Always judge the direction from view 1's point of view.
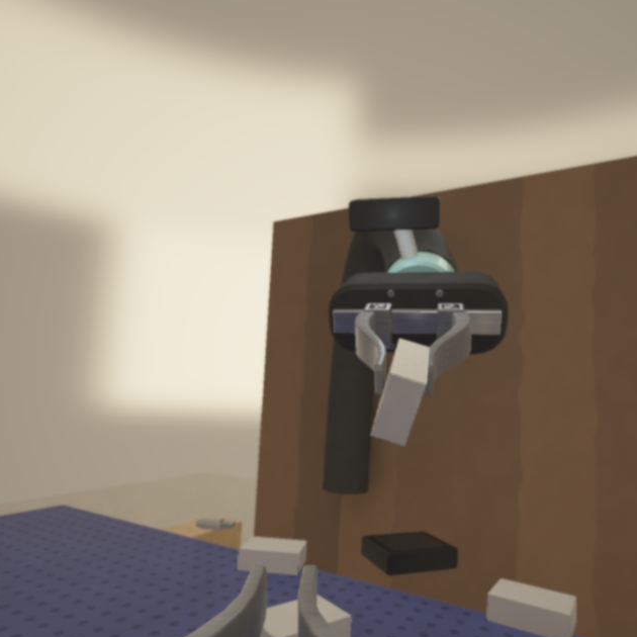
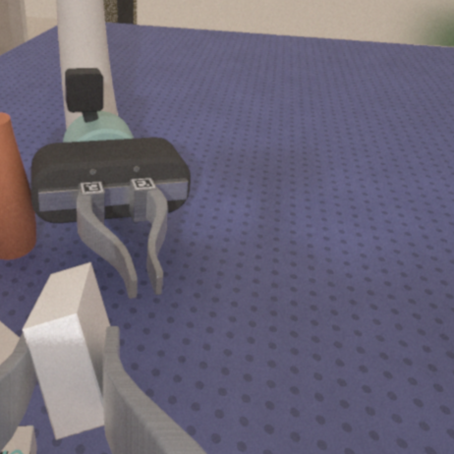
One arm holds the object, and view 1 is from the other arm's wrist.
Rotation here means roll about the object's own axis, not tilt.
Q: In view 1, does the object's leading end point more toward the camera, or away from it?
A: toward

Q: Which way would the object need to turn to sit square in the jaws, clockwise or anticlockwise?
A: anticlockwise
